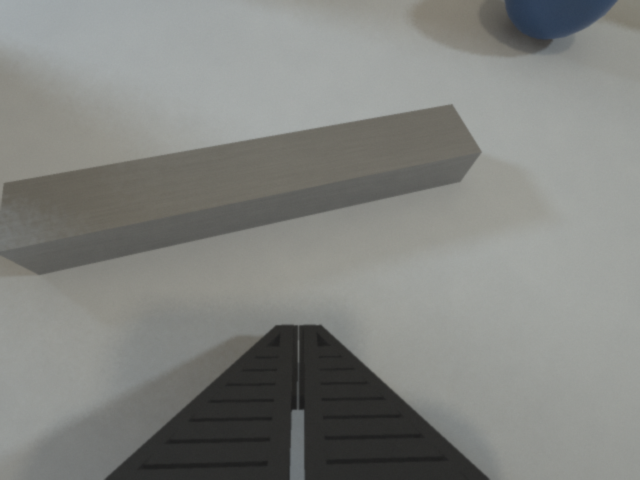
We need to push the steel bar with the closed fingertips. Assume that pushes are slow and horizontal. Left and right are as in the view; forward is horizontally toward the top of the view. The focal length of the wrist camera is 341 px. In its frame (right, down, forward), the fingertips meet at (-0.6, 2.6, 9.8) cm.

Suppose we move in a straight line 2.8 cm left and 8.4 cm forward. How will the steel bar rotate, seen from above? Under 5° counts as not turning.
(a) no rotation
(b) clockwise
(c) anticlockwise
b

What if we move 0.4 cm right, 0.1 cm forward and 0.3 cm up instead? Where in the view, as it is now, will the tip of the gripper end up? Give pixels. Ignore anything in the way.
(314, 323)
